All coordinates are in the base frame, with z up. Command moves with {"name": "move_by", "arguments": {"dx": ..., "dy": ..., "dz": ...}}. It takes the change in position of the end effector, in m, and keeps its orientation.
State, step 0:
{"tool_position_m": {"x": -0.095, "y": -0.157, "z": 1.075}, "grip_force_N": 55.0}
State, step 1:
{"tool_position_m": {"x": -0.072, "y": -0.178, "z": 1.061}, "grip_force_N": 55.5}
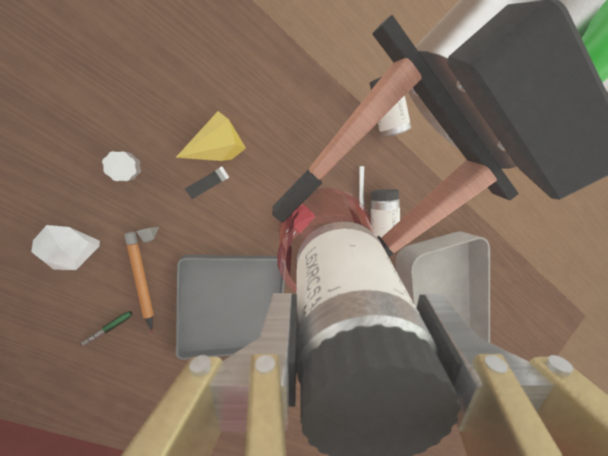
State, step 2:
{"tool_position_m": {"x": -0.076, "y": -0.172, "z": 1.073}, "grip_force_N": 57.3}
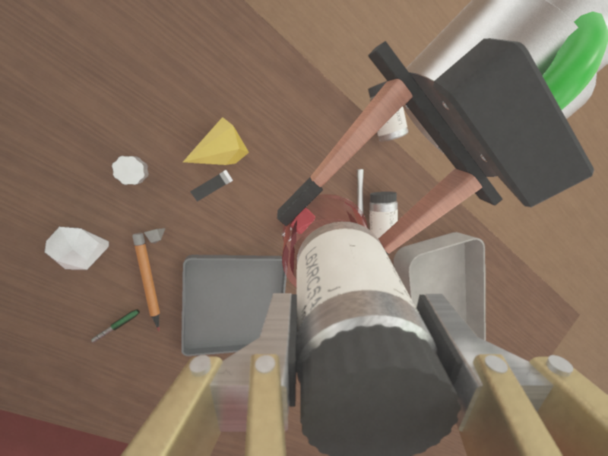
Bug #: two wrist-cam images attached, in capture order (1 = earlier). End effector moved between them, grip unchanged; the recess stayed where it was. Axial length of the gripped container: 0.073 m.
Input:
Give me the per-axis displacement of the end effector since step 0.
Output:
{"x": 0.019, "y": -0.015, "z": -0.002}
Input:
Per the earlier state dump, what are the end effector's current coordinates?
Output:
{"x": -0.076, "y": -0.172, "z": 1.073}
